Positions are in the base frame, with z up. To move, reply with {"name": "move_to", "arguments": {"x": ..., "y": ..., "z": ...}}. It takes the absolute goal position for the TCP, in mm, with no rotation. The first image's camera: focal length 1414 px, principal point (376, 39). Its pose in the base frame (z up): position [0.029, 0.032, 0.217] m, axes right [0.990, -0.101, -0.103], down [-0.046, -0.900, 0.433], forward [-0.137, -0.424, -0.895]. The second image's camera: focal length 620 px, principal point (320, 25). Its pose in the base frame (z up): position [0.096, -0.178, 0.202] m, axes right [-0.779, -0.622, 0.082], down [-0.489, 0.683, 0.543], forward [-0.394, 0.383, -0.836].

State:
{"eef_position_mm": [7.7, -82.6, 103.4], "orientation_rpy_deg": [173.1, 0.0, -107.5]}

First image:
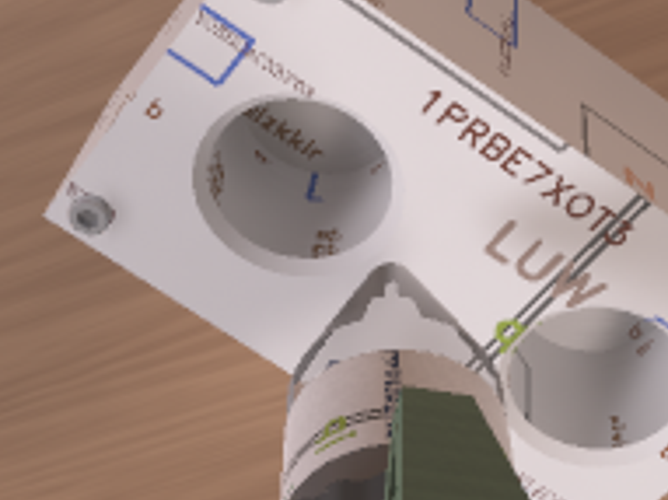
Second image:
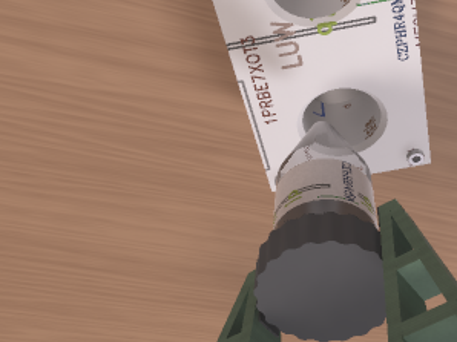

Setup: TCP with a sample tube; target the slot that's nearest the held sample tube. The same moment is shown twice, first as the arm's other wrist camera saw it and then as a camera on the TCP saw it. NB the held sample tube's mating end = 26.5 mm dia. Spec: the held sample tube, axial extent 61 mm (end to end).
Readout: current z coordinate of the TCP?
103.4 mm
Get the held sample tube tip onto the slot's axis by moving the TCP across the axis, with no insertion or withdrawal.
{"name": "move_to", "arguments": {"x": -7.4, "y": -77.4, "z": 103.4}}
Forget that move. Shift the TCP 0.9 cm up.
{"name": "move_to", "arguments": {"x": 7.7, "y": -82.6, "z": 112.4}}
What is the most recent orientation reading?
[173.1, 0.0, -107.5]
